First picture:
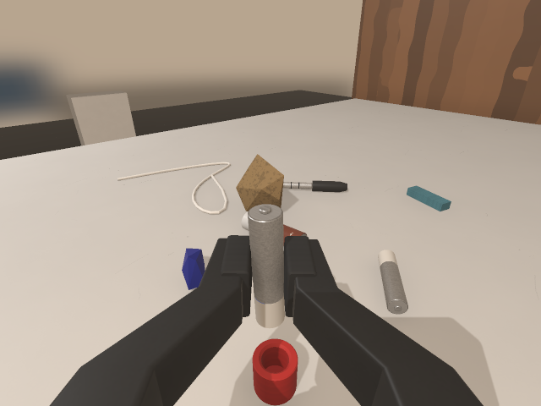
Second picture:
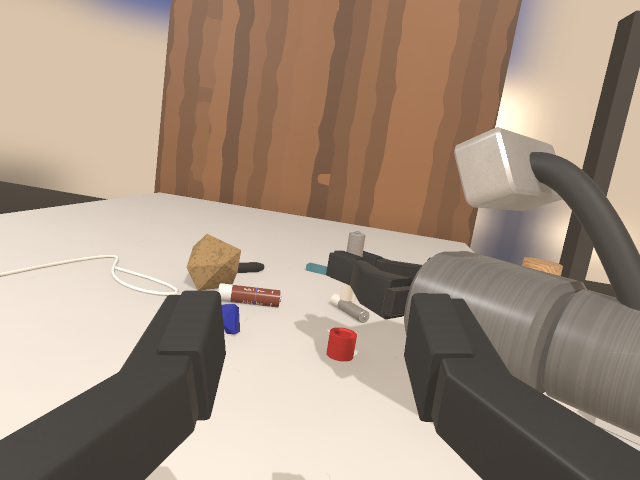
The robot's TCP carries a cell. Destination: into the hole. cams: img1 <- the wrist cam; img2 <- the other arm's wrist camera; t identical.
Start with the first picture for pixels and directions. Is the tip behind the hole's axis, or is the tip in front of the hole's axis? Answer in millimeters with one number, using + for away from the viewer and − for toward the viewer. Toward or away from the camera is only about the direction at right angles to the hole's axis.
-0.2

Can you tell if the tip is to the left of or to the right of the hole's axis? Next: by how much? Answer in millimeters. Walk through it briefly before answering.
Tip at (270, 317), hole at (275, 357)
Gap along the axis ≈ 23.1 mm
Pushed straight in, it lands at (270, 358)
Its miss has a component of 4.6 px to the left
Scale that way ≈ 2.51 px/mm
Offset = 4.6 / 2.51 = 1.8 mm
Final answer: 1.8 mm left

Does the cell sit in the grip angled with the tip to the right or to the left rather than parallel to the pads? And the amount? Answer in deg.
3° right

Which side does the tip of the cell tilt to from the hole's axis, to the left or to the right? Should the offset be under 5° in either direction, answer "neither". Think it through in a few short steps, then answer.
Tip at (270, 317)
30 mm back along its center line: (267, 250)
If it were straight, that would be at (269, 249)
The difference has a component of 2.6 px to the left
At about 3.16 px/mm, that's 2.6 / 3.16 = 0.8 mm
Its top leans asin(0.8 / 30) = 2° that way, so its tip points to the right
Final answer: neither
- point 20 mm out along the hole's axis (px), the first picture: (275, 322)
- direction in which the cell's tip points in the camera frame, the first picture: [0.03, 0.88, 0.47]
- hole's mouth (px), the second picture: (343, 332)
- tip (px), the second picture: (347, 299)
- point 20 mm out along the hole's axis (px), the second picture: (348, 303)
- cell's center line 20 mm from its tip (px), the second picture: (351, 269)
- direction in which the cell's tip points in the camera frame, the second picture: [-0.13, 0.97, 0.20]
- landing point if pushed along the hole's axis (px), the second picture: (341, 332)
